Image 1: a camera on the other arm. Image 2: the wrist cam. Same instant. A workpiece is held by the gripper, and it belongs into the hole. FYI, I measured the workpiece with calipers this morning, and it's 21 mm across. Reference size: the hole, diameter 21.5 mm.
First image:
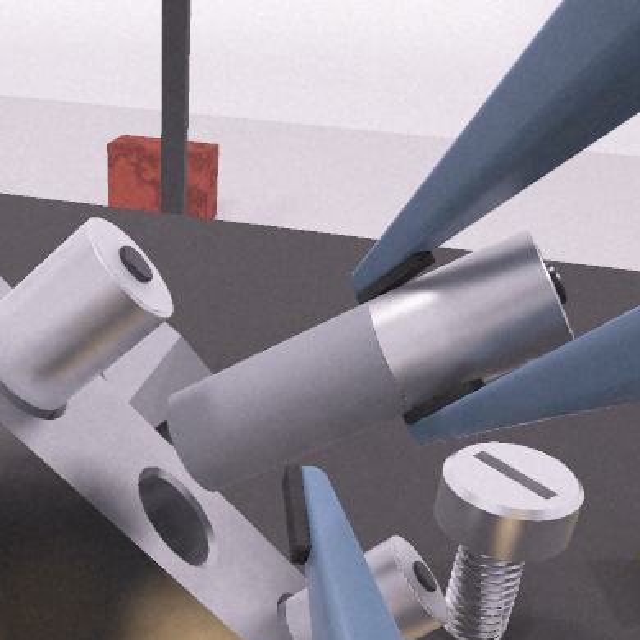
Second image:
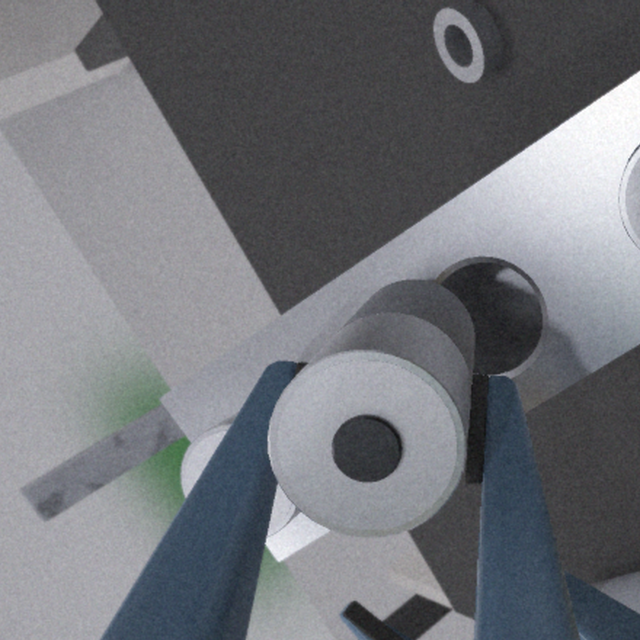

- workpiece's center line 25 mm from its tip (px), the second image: (403, 365)
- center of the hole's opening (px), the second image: (485, 320)
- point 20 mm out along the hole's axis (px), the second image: (461, 340)
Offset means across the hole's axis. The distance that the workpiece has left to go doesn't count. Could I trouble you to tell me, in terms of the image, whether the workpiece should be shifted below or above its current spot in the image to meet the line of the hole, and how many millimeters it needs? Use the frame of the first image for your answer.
Below, 10 mm
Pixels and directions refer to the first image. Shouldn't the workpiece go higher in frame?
No
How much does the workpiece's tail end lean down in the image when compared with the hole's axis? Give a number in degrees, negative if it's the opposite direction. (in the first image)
11
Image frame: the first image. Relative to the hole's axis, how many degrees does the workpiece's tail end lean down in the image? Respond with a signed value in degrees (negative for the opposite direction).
11
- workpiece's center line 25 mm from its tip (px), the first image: (308, 392)
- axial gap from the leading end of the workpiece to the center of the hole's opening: 12 mm
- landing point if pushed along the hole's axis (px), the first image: (150, 475)
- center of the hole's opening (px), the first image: (179, 516)
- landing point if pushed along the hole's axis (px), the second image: (432, 326)
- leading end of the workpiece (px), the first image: (194, 442)
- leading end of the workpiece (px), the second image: (415, 338)
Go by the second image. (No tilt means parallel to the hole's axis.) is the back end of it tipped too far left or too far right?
right
